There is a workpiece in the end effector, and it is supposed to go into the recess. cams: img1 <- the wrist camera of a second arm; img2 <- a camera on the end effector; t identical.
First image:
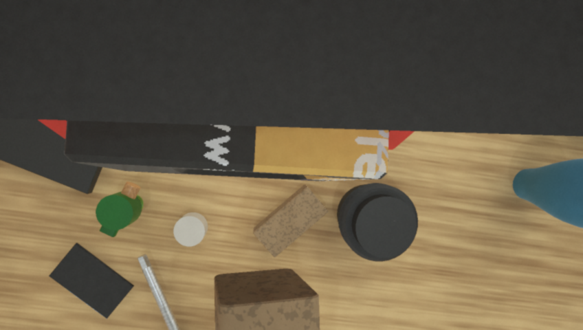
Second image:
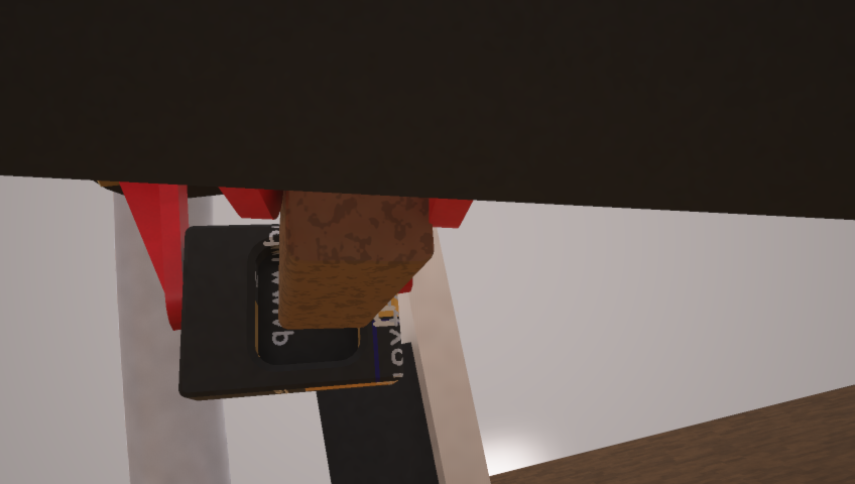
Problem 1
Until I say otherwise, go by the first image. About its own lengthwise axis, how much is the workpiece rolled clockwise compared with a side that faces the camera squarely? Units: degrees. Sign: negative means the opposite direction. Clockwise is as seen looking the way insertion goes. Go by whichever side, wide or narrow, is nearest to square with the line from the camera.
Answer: 9
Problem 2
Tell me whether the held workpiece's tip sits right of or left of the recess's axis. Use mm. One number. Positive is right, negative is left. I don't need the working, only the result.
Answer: 5
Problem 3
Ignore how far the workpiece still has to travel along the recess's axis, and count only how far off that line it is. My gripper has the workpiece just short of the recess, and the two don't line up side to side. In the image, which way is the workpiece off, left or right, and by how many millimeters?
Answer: Right, 5 mm
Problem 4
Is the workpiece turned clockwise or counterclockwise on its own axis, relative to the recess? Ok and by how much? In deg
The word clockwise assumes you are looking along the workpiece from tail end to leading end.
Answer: clockwise, 1°
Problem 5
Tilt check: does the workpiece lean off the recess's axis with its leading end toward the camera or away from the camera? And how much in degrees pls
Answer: toward, 1°
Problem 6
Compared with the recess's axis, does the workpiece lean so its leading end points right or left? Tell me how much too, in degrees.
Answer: left, 4°
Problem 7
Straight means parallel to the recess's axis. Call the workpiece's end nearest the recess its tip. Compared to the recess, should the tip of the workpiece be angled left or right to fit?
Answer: Right.
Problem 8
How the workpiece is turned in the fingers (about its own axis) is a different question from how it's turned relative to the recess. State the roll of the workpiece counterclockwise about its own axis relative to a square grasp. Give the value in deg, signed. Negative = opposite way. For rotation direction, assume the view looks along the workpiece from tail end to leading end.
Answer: 5
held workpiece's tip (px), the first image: [261, 283]
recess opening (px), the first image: [247, 175]
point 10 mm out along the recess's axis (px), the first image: [245, 216]
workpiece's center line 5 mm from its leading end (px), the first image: [261, 304]
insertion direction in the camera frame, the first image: [0.05, -1.00, 0.06]
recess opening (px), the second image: [307, 299]
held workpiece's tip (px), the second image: [324, 272]
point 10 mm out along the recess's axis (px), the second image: [306, 291]
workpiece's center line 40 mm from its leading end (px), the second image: [345, 215]
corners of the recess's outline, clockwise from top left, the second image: [254, 243], [355, 240], [362, 358], [254, 365]
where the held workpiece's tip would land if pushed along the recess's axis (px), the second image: [323, 296]
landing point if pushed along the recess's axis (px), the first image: [266, 176]
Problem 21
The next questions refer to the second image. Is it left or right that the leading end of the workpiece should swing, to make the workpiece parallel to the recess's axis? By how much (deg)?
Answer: right, 5°
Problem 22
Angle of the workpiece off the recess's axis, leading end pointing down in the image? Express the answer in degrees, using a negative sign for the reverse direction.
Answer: 0
